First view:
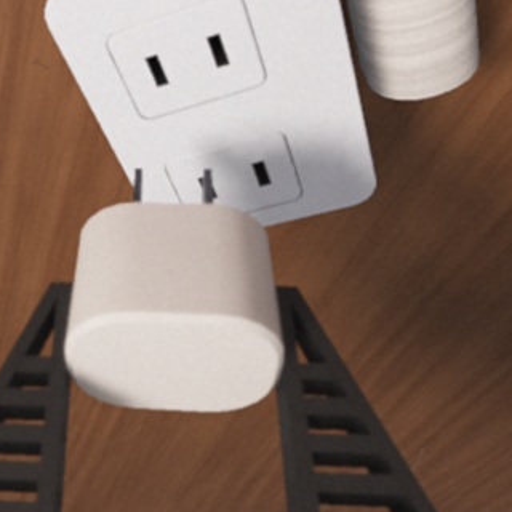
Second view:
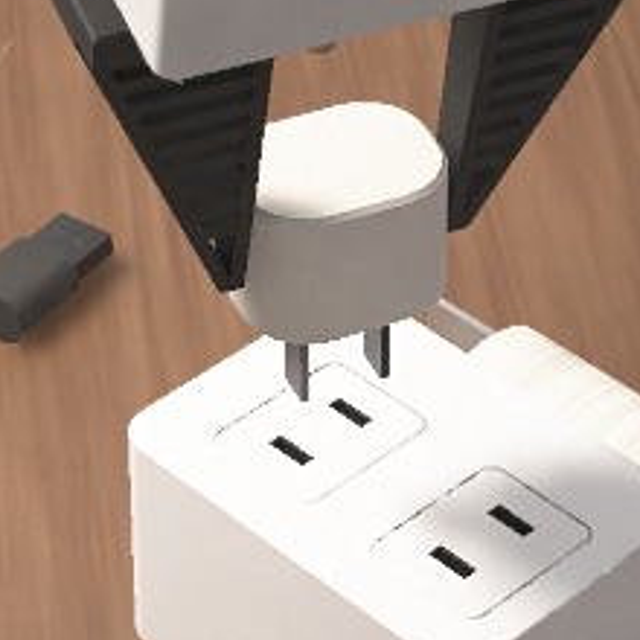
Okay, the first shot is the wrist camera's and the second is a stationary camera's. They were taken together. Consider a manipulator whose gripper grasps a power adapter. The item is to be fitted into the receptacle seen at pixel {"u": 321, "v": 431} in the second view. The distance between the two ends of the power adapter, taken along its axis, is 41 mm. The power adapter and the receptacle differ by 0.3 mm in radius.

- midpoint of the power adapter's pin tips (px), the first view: (172, 179)
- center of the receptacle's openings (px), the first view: (187, 61)
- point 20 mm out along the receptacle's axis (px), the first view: (191, 121)
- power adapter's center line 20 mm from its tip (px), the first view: (172, 260)
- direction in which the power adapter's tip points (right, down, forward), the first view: [0.08, -0.69, 0.72]
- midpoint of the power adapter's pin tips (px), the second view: (337, 379)
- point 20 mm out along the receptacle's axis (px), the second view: (321, 330)
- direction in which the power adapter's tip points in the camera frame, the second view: [0.00, 0.82, 0.57]
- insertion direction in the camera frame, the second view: [-0.02, 0.83, 0.56]
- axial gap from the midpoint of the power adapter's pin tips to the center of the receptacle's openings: 21 mm
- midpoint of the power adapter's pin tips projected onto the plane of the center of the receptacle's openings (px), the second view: (336, 487)
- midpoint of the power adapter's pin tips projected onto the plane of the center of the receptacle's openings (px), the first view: (170, 112)

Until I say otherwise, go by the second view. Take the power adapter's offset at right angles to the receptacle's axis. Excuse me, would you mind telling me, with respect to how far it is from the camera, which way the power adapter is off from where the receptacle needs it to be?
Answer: Too near the camera

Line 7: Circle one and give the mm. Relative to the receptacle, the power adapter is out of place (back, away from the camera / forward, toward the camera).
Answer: Forward, toward the camera, 13 mm

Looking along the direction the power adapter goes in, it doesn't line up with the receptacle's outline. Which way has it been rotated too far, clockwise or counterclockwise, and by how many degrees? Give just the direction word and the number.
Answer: clockwise 21

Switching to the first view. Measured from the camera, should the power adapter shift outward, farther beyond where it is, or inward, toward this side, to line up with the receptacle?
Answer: Inward
